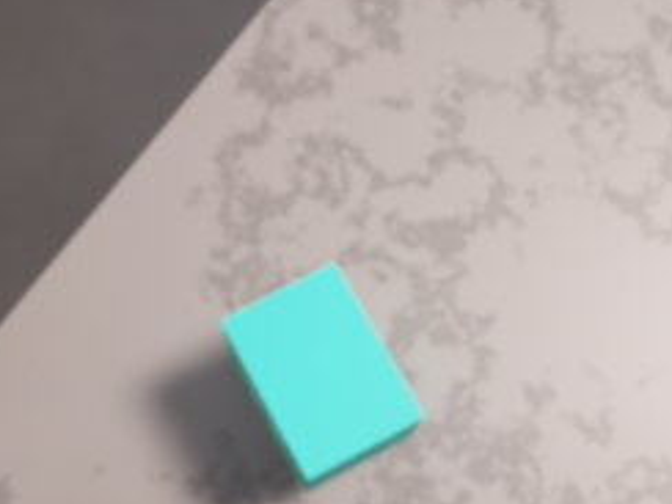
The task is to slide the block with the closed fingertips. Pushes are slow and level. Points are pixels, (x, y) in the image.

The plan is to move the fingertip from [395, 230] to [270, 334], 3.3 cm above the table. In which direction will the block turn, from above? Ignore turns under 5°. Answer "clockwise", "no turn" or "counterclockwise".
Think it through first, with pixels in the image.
In the image, it goes mostly left.
The center of mass is at [319, 383]. Projected to the push's height, it's at [320, 373].
The push's line passes above the center of mass.
Pushing left, above the center of mass, turns it counterclockwise.
Answer: counterclockwise
